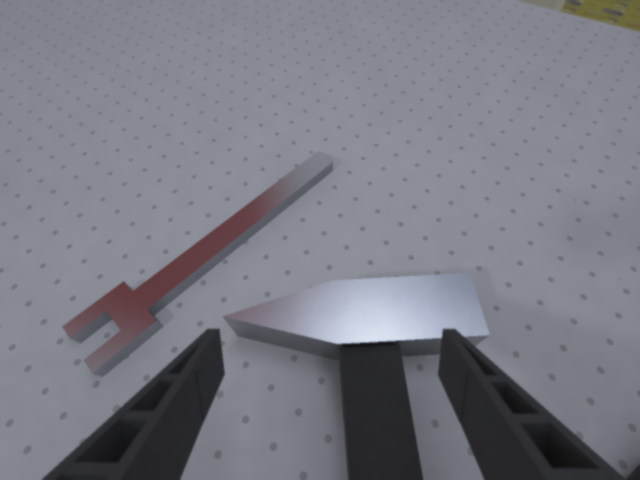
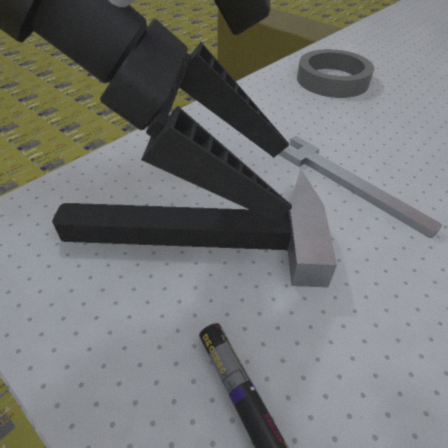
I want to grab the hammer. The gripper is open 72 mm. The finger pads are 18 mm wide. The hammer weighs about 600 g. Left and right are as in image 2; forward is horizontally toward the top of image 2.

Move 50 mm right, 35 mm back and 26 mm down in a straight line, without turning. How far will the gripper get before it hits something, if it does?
About 41 mm
